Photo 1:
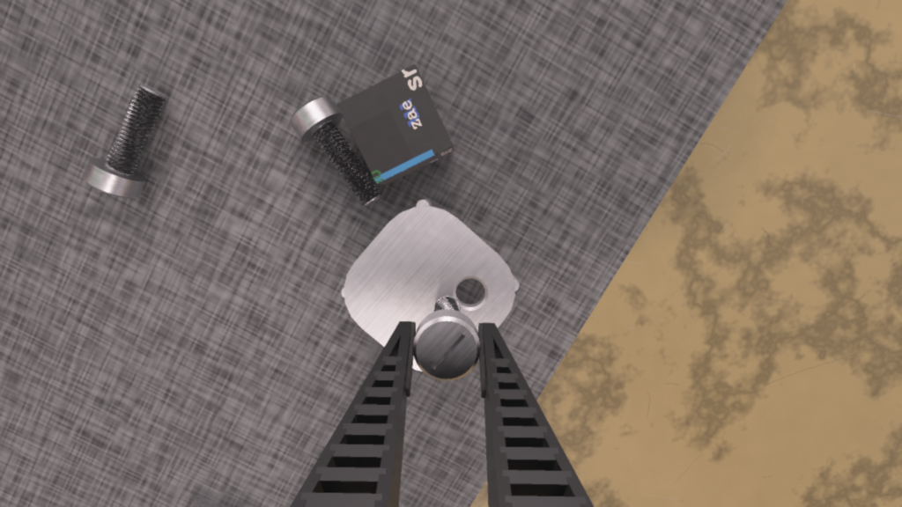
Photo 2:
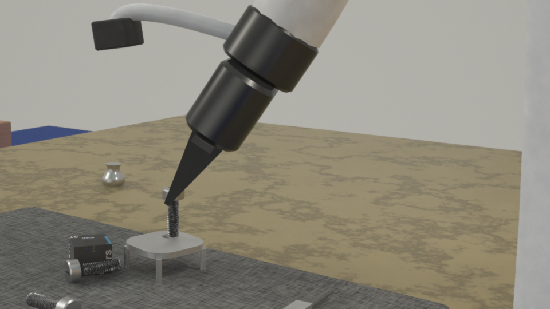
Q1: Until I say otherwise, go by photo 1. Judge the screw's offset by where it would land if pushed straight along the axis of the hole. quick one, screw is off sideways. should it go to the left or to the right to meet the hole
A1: to the right
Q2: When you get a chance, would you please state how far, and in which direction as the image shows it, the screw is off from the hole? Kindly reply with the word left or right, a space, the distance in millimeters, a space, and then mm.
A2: left 8.8 mm
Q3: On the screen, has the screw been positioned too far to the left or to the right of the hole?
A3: It has been positioned too far to the left.
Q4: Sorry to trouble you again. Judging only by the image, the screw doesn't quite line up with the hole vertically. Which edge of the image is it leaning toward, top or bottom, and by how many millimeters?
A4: Bottom, 5.2 mm
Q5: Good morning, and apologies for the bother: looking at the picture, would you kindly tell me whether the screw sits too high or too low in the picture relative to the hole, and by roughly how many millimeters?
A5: Too low, by 5.2 mm
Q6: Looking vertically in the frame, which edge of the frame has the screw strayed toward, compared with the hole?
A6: The bottom edge
